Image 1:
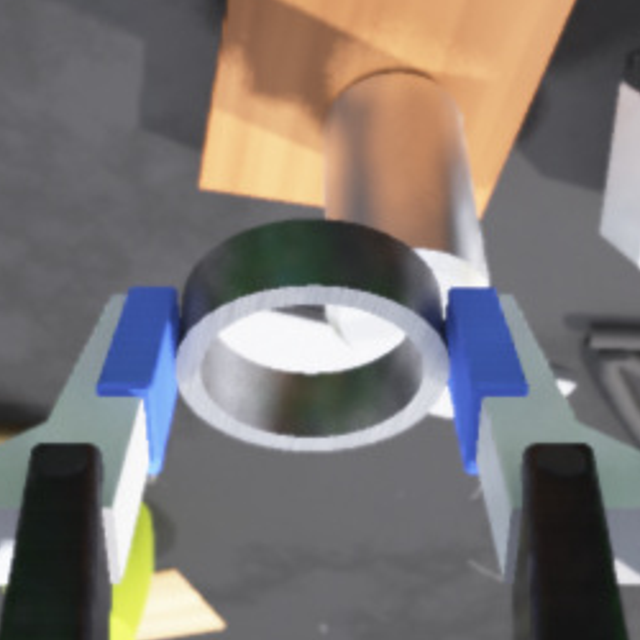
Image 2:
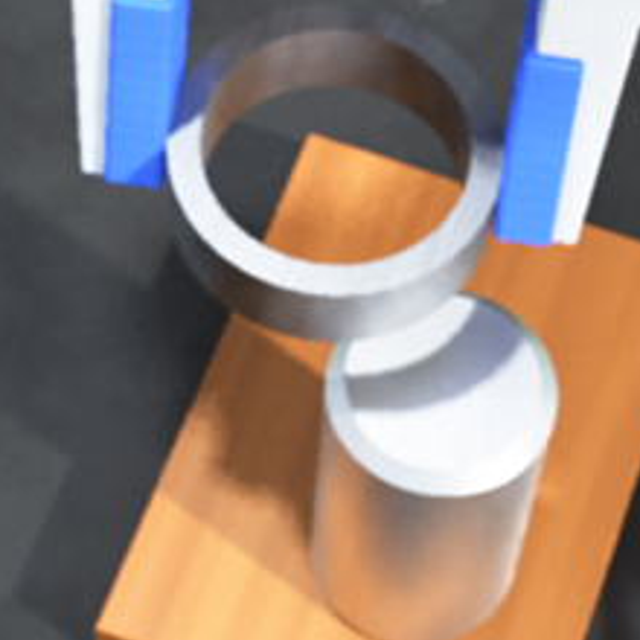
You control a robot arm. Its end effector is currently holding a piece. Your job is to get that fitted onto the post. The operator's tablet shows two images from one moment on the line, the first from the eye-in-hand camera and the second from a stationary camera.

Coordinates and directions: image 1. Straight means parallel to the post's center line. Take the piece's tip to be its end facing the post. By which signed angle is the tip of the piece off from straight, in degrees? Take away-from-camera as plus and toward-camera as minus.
-2°
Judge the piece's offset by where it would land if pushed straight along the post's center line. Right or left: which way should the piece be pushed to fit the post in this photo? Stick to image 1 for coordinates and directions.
It should be pushed to the right.
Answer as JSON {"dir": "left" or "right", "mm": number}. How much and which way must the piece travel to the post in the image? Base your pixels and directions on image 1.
{"dir": "right", "mm": 13.8}
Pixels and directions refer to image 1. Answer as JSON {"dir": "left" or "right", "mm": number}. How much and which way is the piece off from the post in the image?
{"dir": "left", "mm": 13.8}
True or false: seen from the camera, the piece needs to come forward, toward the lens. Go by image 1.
False
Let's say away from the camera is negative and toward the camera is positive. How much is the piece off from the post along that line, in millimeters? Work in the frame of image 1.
+15.1 mm
